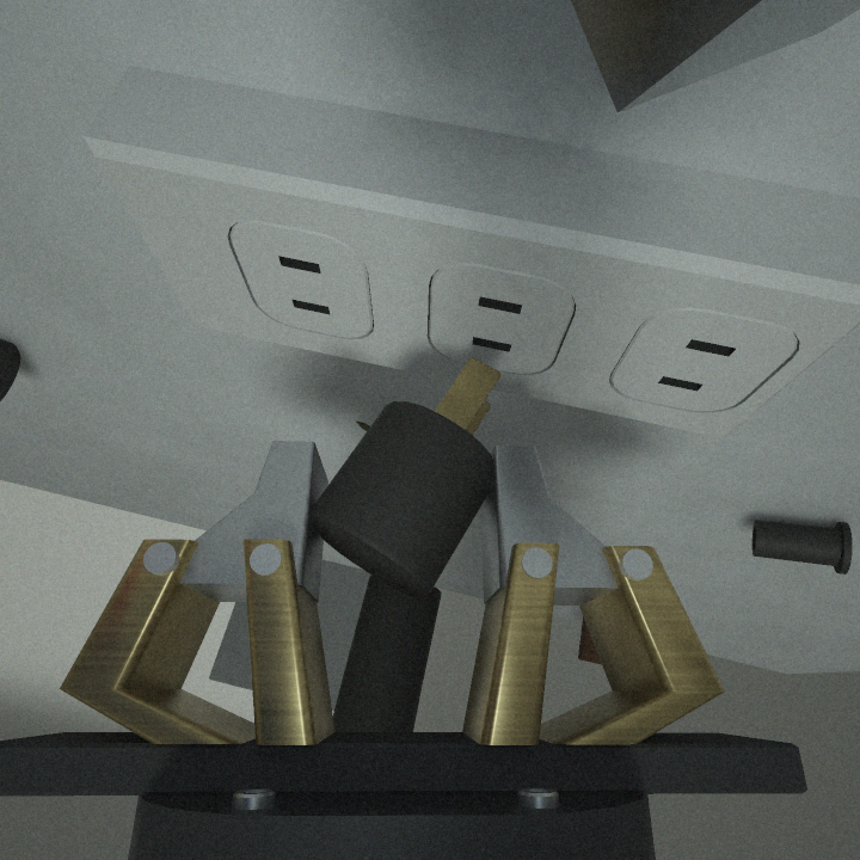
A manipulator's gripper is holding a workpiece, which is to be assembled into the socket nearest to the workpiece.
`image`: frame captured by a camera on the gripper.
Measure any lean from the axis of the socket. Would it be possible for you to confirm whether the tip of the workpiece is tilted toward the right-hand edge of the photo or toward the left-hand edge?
It is tilted toward the right-hand edge.
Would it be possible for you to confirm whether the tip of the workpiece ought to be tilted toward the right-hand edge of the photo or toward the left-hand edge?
It ought to be tilted toward the left-hand edge.
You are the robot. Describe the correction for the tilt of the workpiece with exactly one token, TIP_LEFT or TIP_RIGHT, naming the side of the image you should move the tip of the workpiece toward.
TIP_LEFT
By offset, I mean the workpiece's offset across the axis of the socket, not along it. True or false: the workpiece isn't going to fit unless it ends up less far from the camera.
True
